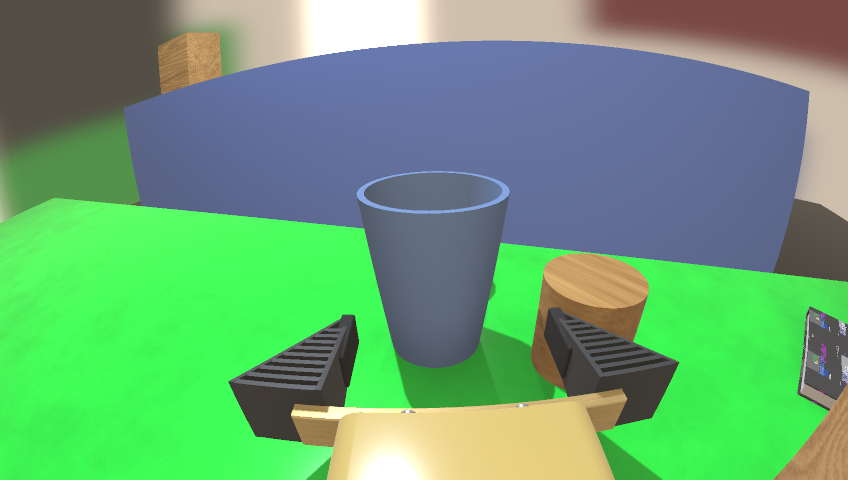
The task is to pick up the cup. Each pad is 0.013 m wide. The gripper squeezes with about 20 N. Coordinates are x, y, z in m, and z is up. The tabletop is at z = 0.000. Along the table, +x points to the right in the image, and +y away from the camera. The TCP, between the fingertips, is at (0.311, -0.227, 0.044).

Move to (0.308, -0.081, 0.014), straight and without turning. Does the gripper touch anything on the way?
Yes
